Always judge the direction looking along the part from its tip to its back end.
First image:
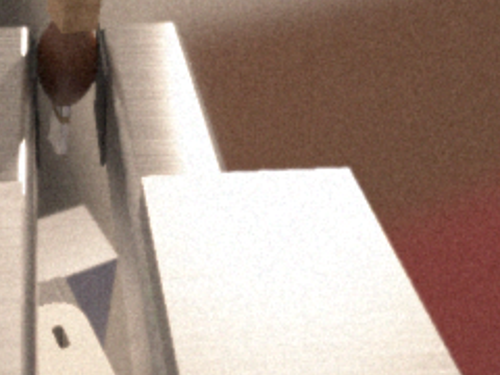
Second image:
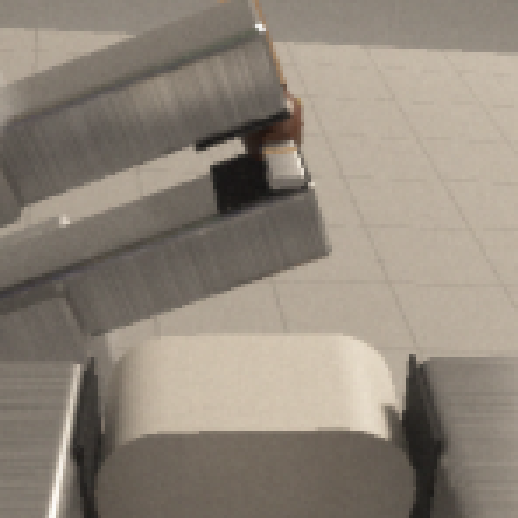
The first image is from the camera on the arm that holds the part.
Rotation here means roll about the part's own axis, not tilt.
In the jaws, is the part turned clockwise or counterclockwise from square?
Clockwise

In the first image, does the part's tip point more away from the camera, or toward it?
Away

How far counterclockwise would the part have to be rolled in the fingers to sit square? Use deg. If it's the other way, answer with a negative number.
17
